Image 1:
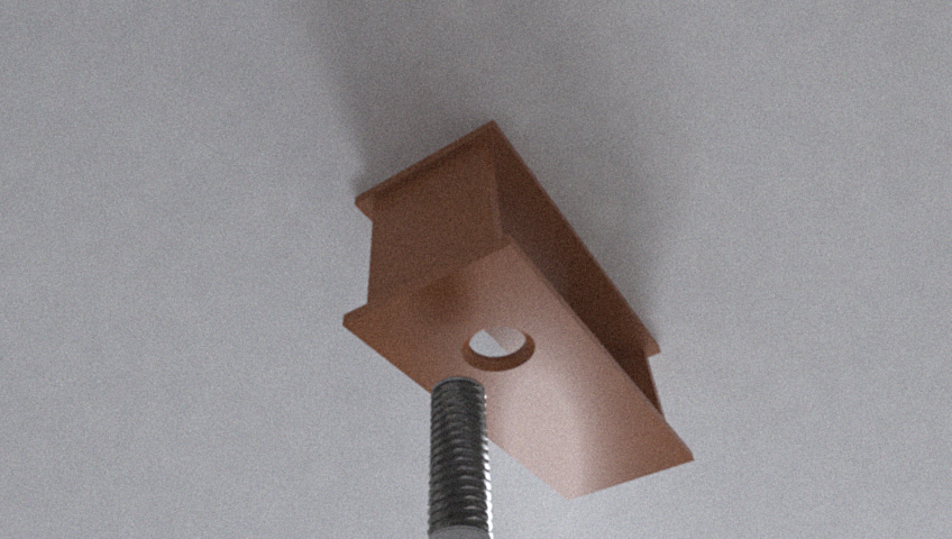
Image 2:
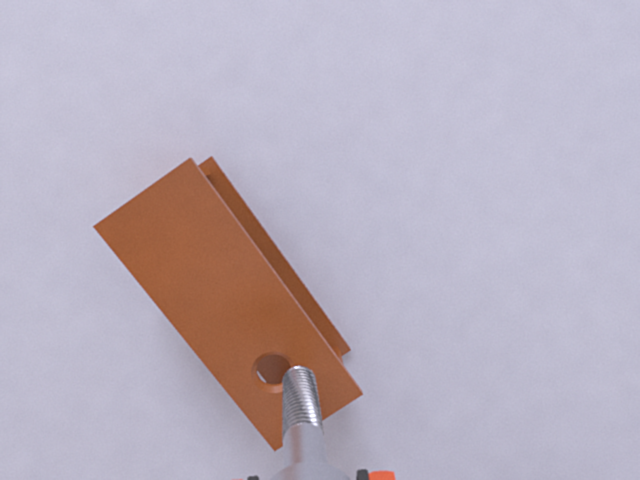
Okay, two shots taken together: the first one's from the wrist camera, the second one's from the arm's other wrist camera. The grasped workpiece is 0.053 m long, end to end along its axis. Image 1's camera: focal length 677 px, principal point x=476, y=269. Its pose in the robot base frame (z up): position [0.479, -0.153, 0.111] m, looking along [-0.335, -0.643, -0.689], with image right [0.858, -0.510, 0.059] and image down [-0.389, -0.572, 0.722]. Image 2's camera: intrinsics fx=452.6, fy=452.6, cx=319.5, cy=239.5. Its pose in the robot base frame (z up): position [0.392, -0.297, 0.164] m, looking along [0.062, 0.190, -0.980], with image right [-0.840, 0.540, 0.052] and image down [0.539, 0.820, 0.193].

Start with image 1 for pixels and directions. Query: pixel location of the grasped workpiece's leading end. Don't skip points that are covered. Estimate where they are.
x=458, y=390
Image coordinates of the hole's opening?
x=498, y=350
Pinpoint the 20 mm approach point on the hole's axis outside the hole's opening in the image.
x=508, y=446
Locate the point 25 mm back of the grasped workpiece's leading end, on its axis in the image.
x=459, y=527
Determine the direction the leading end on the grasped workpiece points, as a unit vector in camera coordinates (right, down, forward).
[-0.03, -0.71, 0.71]
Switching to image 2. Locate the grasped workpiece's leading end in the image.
x=299, y=380
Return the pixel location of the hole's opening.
x=273, y=372
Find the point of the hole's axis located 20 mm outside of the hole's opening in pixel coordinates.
x=270, y=408
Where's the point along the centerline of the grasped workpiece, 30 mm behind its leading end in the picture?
x=304, y=449
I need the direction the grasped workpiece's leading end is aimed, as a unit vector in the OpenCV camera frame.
[-0.08, -0.21, 0.97]
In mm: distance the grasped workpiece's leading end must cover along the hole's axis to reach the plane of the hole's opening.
7.9 mm
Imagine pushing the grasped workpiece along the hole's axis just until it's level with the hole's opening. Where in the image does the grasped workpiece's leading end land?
x=298, y=368
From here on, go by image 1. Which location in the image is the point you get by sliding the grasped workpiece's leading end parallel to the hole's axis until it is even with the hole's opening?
x=456, y=355
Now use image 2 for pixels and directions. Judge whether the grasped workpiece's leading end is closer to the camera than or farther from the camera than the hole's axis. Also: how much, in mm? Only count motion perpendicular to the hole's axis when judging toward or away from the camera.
closer, 1.7 mm
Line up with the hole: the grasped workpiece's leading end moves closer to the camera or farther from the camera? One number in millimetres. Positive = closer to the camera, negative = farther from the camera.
-1.7
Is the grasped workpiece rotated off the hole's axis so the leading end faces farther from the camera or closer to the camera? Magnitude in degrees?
closer, 1°
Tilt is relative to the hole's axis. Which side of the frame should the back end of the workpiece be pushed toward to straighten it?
Left
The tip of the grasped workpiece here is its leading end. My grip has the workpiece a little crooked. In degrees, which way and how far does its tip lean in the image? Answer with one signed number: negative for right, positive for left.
2°
